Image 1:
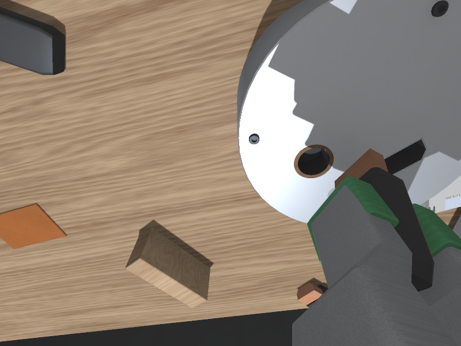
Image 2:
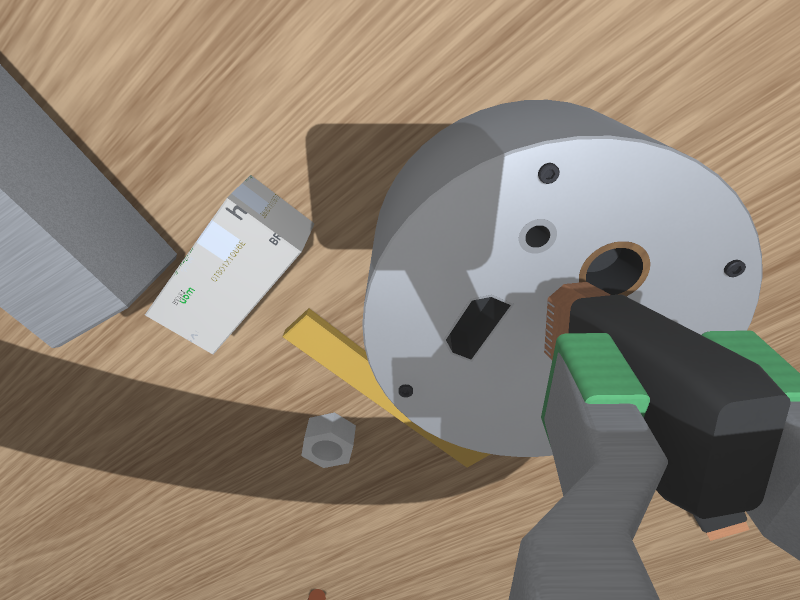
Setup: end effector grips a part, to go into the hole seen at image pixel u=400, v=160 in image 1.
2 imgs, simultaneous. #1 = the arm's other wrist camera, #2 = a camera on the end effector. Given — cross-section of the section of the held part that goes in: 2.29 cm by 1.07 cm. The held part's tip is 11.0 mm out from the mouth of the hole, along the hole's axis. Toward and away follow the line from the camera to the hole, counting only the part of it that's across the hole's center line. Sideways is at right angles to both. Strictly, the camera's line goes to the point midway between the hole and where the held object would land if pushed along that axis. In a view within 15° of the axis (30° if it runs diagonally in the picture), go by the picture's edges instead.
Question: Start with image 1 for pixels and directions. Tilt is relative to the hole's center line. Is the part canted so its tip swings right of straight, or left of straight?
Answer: Right

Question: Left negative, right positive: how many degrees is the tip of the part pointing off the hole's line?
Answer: 15°

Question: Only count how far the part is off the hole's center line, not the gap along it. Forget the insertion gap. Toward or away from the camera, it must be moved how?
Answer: Away from the camera

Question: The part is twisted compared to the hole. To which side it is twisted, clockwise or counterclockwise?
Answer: Counterclockwise

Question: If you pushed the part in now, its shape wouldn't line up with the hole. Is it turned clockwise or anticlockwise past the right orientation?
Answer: It's turned anticlockwise past it.

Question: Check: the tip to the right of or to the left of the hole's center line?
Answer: Left

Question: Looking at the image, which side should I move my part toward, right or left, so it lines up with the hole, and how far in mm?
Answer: Right, 15 mm
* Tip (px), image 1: [361, 170]
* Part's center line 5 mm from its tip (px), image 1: [362, 178]
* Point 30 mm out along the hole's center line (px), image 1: [443, 199]
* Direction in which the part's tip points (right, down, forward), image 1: [0.26, -0.62, 0.74]
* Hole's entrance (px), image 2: [474, 327]
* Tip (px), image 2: [564, 323]
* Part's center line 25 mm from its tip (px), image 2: [621, 367]
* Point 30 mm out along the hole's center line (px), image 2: [490, 399]
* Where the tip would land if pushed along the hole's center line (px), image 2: [552, 301]
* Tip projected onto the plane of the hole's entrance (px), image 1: [351, 158]

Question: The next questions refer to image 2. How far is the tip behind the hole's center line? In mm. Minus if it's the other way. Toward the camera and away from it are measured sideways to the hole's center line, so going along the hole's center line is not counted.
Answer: 0
